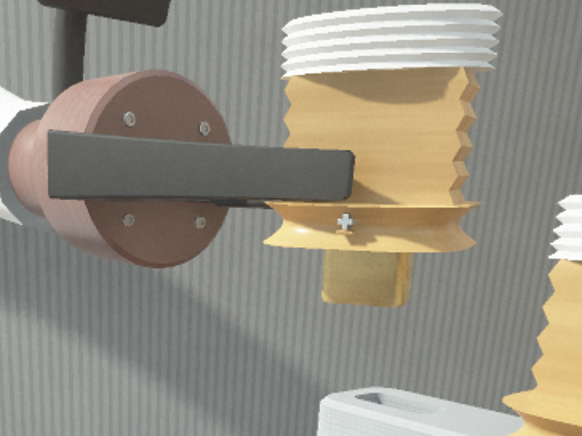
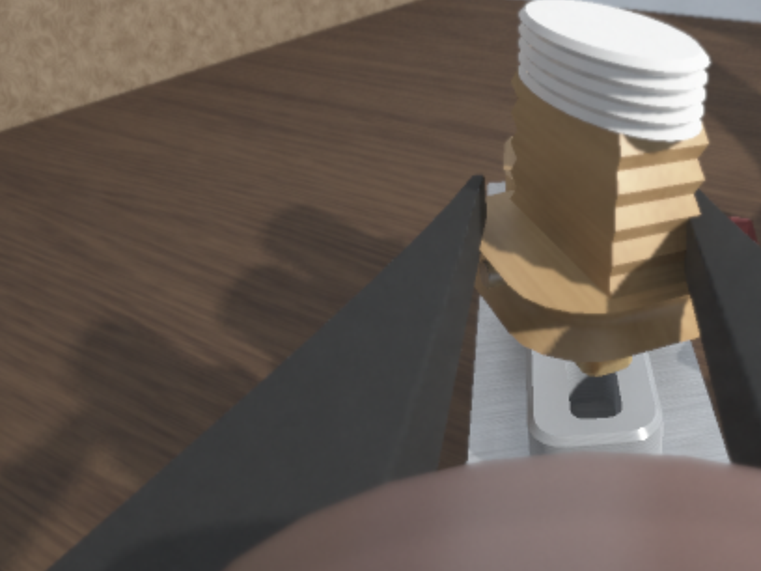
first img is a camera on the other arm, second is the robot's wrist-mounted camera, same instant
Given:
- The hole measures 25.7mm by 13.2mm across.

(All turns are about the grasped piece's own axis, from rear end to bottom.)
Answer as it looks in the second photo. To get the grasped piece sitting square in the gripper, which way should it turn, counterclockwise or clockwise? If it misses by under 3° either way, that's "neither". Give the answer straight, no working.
clockwise
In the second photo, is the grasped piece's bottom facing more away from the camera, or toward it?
away
